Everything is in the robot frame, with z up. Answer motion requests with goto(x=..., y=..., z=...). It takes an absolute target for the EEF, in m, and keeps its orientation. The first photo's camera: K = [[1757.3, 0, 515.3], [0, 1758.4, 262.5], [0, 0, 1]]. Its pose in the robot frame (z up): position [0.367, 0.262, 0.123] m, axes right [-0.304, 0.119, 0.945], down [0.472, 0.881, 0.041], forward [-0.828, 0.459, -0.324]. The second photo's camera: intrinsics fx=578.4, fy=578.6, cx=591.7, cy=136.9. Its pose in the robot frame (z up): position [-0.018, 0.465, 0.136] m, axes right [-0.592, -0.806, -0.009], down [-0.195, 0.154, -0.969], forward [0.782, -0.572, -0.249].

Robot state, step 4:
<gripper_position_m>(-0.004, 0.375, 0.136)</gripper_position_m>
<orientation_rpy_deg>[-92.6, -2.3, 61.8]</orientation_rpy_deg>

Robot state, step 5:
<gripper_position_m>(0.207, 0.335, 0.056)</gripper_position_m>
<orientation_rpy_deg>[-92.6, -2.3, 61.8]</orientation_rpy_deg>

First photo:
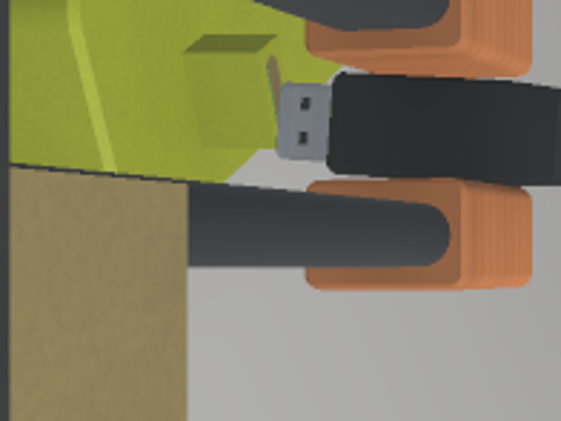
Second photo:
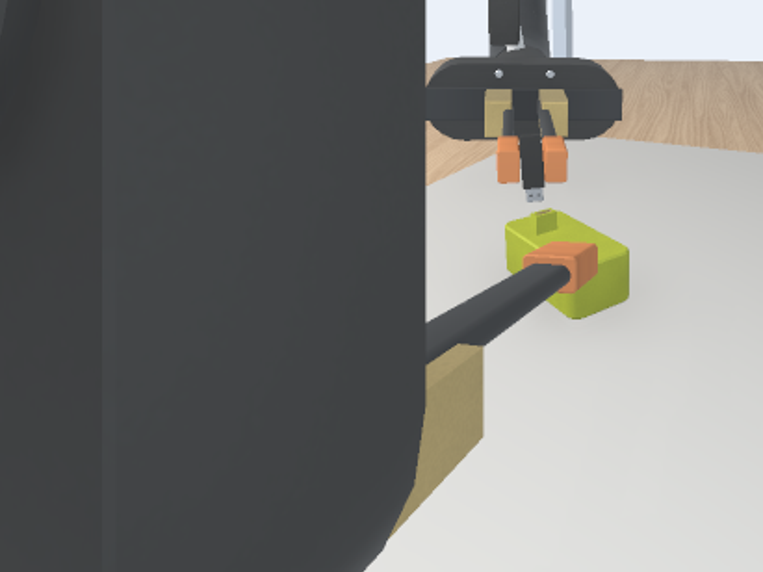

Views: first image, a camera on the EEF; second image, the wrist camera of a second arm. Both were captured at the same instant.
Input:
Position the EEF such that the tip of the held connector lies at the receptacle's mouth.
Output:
goto(x=0.200, y=0.335, z=0.052)
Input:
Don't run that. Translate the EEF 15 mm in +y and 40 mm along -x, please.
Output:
goto(x=0.167, y=0.350, z=0.056)
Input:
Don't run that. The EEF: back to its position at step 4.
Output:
goto(x=-0.004, y=0.375, z=0.136)
